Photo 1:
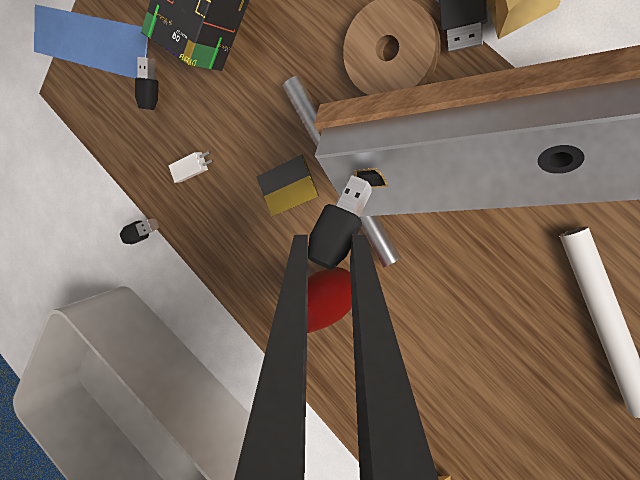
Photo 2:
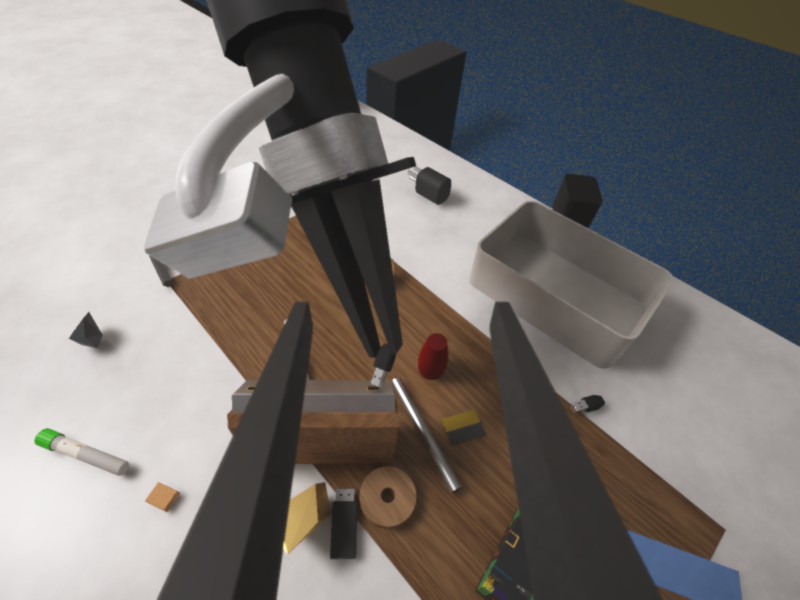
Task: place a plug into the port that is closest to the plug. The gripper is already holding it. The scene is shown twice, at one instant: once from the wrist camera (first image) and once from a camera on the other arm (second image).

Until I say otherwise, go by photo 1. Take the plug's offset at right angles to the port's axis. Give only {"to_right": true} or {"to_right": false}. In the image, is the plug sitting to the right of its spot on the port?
{"to_right": false}

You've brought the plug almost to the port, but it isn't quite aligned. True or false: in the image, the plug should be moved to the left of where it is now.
False

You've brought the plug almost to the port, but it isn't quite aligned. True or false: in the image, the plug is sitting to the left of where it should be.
True

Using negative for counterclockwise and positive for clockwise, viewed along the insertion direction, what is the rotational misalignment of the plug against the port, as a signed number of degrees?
+22.8°

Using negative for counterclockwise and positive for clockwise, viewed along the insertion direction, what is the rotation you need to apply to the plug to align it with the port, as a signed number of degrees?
-22.8°

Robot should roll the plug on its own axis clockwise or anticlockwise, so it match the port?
anticlockwise

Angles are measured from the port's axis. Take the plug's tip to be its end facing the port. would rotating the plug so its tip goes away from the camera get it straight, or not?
yes

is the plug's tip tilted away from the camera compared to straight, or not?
no

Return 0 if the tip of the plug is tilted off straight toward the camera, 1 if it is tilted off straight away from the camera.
0

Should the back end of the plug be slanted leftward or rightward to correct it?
It should be slanted rightward.

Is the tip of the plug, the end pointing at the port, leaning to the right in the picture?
Yes

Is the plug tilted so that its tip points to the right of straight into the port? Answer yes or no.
yes
